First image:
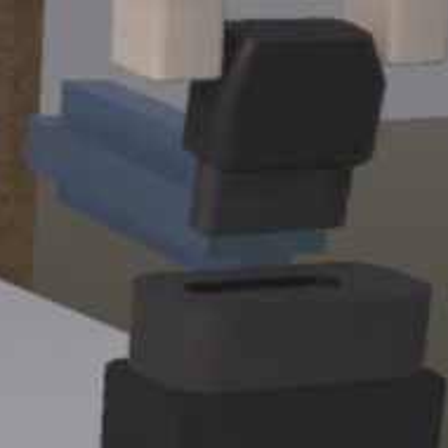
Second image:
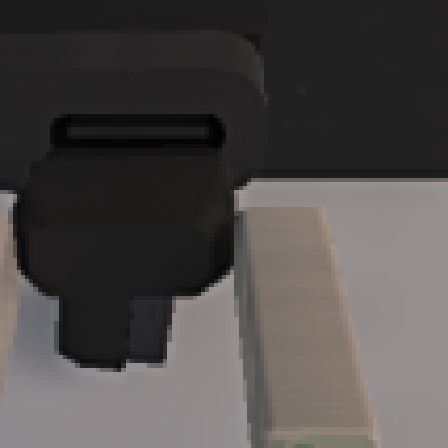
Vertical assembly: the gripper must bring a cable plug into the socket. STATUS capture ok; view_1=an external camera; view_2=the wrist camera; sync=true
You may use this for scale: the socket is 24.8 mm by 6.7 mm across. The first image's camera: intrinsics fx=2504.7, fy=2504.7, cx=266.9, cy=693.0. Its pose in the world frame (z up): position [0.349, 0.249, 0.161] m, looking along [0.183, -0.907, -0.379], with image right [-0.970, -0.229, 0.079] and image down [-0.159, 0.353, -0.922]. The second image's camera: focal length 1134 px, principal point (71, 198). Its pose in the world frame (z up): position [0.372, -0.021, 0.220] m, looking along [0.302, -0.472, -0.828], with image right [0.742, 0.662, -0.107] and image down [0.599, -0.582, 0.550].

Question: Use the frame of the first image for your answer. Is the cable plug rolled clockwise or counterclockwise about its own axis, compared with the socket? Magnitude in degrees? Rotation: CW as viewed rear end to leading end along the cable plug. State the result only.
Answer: 0 degrees
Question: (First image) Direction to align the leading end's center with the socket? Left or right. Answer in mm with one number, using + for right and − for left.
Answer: 0.0
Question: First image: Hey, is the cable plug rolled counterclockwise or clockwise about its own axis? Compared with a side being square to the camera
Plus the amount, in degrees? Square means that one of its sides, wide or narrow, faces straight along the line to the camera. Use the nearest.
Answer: 35 degrees counterclockwise
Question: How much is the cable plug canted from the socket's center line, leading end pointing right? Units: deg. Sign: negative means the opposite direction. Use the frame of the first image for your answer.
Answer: -4
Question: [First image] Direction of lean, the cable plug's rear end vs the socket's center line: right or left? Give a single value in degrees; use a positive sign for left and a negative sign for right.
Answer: -4
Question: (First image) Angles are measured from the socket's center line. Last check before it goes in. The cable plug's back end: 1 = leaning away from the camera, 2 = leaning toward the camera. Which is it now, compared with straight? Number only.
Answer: 2
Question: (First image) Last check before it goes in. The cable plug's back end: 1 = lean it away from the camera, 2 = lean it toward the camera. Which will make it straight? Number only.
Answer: 1
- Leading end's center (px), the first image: (266, 224)
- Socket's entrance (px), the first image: (262, 284)
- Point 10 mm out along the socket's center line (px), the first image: (267, 213)
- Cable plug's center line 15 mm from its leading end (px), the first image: (283, 118)
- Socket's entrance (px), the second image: (136, 135)
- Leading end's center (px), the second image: (132, 168)
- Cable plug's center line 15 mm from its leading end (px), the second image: (125, 216)
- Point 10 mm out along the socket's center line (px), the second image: (132, 173)
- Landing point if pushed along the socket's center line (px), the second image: (136, 136)
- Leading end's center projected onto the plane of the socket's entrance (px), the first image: (261, 284)
